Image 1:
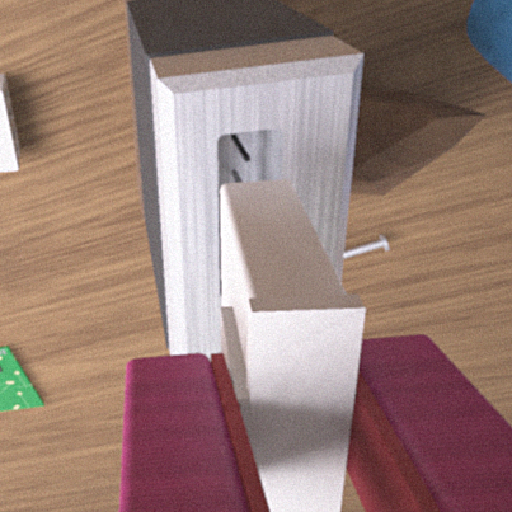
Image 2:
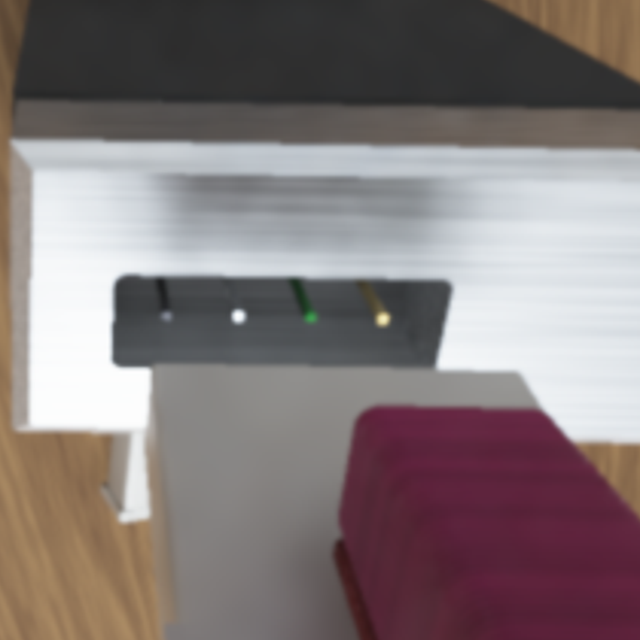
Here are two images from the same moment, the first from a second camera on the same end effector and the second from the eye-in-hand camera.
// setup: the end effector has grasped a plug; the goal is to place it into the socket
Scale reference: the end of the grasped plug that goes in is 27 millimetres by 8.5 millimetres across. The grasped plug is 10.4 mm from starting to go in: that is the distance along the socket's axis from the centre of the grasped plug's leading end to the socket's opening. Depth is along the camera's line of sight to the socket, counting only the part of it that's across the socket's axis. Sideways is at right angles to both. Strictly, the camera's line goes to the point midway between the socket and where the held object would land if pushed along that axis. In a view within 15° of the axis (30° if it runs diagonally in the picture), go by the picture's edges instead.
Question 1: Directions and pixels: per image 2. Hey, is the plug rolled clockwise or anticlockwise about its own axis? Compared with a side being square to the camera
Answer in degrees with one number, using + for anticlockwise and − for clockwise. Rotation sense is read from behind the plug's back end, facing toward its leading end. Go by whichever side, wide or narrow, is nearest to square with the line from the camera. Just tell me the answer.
-23

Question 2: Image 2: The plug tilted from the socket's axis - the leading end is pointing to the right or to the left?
right

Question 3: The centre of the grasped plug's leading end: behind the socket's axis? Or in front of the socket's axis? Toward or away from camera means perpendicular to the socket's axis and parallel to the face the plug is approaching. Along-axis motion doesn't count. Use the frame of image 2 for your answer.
behind

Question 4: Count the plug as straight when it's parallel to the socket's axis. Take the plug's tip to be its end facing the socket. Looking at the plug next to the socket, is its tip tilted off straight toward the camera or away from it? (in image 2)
Its tip is tilted off toward the camera.

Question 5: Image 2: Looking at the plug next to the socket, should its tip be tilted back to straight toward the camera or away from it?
Its tip should be tilted back away from the camera.

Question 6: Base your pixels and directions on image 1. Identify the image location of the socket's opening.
(249, 220)

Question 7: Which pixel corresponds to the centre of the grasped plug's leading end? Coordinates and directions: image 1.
(254, 272)

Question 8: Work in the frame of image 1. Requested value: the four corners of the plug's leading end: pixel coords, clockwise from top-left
(220, 182), (292, 177), (284, 349), (222, 351)

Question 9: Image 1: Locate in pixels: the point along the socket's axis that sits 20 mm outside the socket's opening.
(289, 300)

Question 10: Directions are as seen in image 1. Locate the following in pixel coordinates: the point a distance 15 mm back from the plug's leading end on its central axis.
(275, 347)

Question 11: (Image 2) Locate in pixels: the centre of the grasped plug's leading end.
(327, 411)

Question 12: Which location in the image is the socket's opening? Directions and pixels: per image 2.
(277, 325)

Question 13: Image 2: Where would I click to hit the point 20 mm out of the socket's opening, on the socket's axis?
(329, 465)

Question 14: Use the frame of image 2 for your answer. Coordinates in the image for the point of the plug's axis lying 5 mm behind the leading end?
(342, 454)

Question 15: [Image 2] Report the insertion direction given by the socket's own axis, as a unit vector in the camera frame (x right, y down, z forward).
[0.02, -0.47, 0.88]

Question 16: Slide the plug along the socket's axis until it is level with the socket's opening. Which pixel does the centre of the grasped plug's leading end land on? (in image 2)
(301, 345)

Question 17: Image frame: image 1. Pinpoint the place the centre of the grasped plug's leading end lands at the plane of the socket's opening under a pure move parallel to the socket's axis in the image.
(237, 233)

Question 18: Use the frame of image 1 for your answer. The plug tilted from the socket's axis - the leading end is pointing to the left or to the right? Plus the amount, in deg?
5° right

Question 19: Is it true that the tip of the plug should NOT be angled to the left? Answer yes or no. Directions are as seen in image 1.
no
